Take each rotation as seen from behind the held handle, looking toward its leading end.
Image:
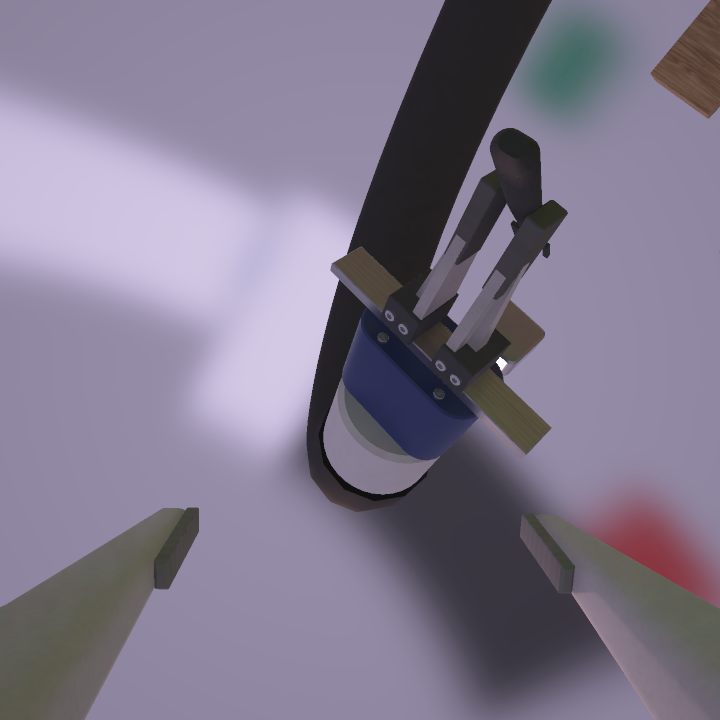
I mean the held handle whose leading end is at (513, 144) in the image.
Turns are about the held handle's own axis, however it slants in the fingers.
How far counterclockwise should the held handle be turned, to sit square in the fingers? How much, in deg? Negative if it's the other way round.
+6.7
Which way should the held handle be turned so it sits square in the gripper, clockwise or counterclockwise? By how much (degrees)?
counterclockwise, 6.7°
